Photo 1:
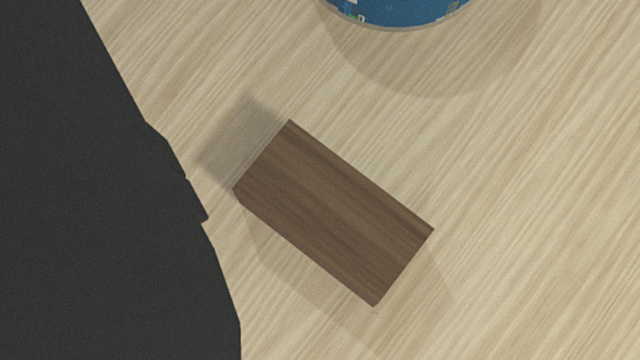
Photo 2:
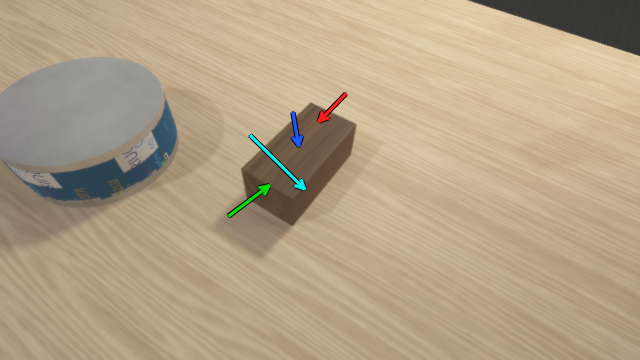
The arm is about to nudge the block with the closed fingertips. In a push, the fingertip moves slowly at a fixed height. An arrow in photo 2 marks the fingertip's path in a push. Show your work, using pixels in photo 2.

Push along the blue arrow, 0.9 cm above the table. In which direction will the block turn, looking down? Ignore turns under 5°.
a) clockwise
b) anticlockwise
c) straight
Center of mass: (302, 161)
Path: (293, 113) to (298, 145)
The line of the push goes through the center of mass.
The fingertip meets that side 48° from head-on, so it slides along it, and the force ends up left of the center of mass.
That turns it clockwise.
Answer: a
